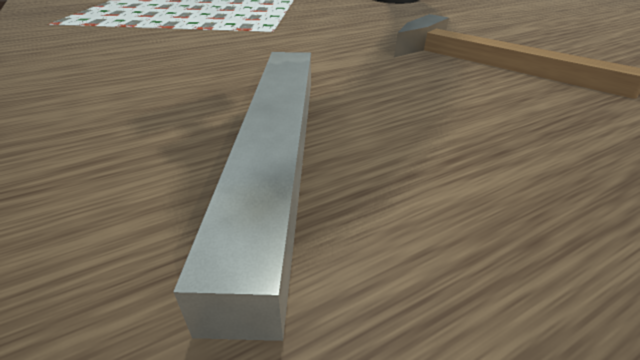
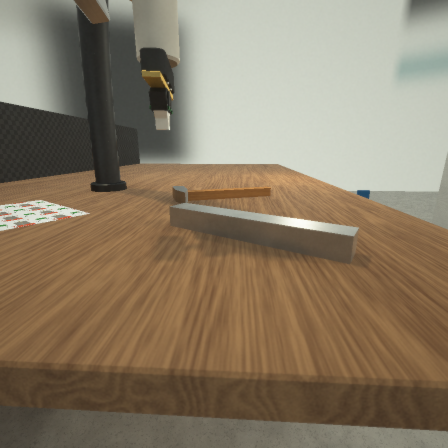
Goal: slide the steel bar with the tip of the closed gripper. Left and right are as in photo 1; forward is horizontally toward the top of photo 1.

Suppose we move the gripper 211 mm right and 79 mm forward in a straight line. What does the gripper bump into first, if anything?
Nothing
